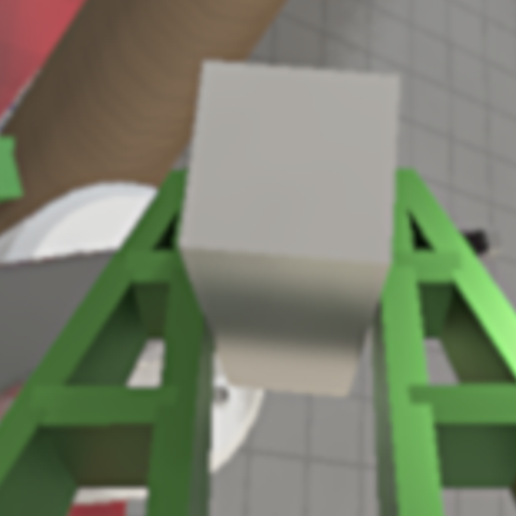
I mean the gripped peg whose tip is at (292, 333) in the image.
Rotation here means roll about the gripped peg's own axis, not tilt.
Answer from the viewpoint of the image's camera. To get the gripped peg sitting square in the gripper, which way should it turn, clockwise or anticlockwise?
Anticlockwise

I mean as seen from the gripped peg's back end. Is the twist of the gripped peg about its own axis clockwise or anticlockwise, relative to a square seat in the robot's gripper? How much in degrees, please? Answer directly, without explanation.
5° clockwise
